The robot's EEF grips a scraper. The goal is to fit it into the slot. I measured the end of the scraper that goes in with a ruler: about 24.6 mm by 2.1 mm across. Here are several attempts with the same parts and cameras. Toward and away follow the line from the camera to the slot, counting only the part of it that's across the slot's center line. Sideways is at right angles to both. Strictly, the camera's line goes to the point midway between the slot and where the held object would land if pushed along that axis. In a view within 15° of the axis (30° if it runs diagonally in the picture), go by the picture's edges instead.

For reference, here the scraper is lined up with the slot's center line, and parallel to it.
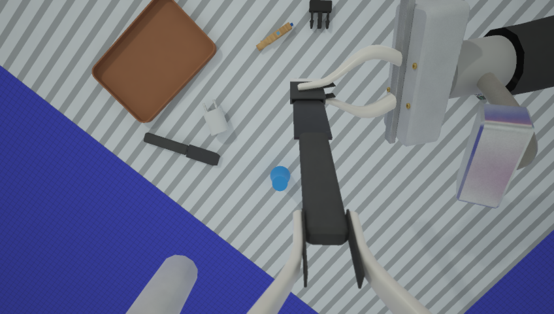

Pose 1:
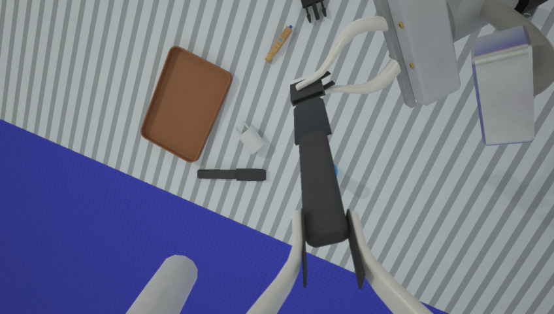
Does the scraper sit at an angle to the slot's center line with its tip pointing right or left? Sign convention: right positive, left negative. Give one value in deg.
0
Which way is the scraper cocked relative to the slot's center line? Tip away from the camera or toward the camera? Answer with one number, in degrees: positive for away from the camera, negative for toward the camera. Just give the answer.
0
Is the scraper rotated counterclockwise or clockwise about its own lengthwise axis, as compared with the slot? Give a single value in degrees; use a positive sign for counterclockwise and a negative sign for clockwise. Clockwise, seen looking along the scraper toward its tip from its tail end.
0
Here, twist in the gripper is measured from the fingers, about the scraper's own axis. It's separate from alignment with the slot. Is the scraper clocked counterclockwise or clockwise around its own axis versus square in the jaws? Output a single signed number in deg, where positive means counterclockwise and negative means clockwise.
22
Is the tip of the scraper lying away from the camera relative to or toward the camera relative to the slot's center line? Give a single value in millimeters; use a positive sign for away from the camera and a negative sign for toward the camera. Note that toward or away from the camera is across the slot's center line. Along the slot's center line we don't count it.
0.0
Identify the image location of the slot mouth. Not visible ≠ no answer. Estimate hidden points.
(307,97)

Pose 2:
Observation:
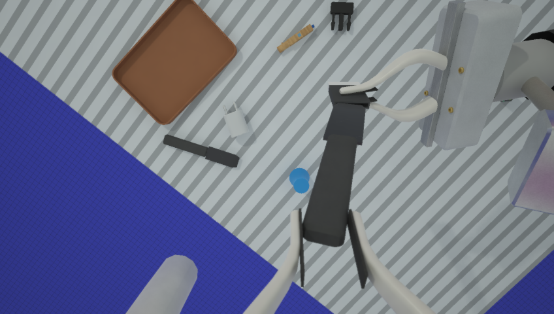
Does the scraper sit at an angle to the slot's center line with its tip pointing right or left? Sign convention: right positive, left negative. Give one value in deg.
13
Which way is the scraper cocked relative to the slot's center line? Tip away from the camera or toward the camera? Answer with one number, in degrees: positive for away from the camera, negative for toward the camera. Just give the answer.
8
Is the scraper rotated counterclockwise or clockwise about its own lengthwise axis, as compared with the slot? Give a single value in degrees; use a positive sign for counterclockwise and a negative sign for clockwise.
0
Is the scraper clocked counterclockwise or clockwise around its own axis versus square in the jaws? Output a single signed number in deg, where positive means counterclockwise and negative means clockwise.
0
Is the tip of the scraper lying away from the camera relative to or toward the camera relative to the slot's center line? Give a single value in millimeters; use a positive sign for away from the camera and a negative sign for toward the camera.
-2.6
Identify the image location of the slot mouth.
(351,105)

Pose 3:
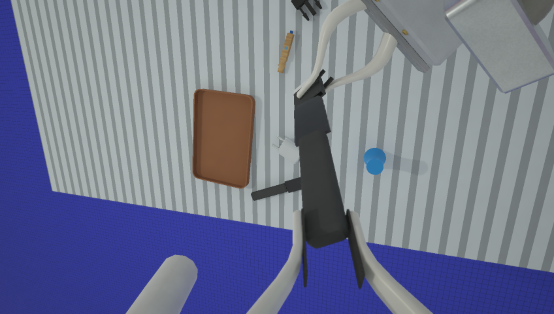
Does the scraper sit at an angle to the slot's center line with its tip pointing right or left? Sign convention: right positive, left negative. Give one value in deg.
0
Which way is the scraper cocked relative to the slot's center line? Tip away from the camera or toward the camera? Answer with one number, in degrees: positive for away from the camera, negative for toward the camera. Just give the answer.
0
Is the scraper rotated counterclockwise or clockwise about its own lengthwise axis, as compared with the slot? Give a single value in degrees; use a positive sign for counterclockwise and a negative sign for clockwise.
-14
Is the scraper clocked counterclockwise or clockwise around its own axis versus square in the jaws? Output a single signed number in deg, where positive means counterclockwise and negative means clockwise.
29
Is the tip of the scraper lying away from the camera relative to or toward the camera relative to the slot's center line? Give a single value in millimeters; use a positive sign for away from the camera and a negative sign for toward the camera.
-3.6
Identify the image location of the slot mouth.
(310,102)

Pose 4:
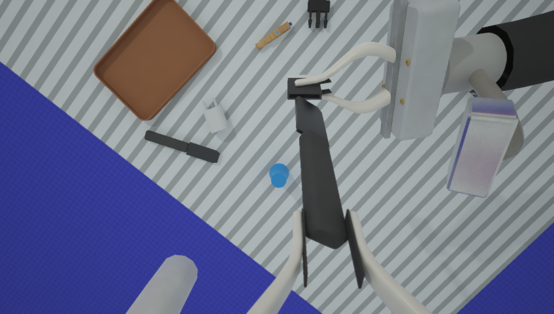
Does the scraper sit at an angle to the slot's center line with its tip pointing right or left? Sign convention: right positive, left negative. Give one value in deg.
0
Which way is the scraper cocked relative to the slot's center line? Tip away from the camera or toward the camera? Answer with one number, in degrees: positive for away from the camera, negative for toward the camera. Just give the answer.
0
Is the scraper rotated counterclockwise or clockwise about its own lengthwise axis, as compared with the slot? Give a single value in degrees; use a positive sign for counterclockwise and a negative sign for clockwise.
-32
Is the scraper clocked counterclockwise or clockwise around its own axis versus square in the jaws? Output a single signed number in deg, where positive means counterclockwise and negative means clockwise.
-32
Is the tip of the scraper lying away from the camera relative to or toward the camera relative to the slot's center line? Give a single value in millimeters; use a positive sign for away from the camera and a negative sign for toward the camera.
1.6
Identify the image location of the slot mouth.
(304,96)

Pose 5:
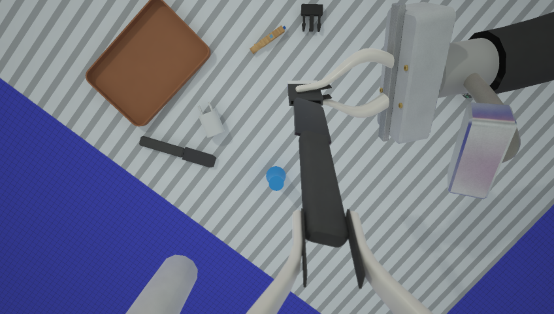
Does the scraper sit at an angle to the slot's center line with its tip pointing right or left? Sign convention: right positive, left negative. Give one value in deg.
2
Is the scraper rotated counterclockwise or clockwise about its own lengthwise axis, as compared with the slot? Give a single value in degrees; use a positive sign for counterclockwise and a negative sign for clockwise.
-17
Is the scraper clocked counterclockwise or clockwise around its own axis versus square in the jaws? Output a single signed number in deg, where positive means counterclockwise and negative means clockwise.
-17
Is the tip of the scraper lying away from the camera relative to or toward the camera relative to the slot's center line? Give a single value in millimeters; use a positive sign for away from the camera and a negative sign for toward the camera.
-5.0
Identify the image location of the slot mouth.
(306,102)

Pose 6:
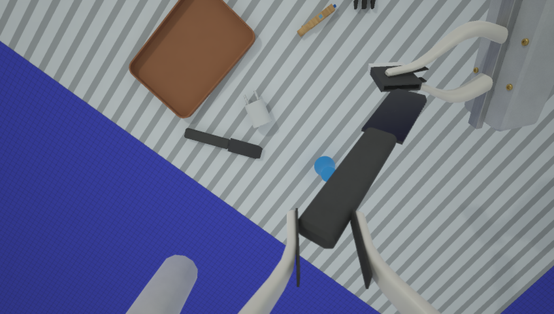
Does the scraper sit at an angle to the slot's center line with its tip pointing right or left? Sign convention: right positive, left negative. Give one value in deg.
27
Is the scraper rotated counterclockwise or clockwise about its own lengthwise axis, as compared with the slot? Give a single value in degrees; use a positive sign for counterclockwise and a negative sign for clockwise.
-3
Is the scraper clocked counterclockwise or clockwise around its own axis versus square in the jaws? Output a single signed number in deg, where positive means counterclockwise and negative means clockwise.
2
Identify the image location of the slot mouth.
(401,87)

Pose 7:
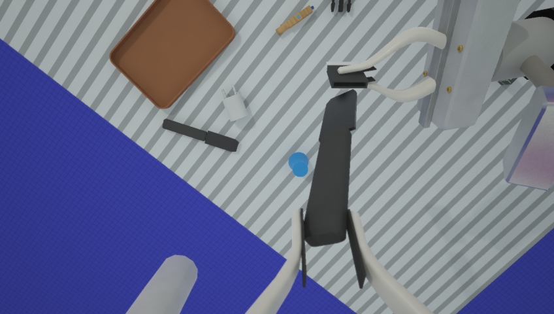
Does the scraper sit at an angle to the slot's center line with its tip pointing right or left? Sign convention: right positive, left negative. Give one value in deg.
11
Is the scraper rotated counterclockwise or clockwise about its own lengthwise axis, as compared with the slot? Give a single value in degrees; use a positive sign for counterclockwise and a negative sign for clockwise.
32
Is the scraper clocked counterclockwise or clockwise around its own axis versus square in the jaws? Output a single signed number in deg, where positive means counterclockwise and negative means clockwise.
32
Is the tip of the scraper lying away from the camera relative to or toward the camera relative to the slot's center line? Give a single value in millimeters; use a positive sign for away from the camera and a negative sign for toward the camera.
0.1
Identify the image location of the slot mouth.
(349,84)
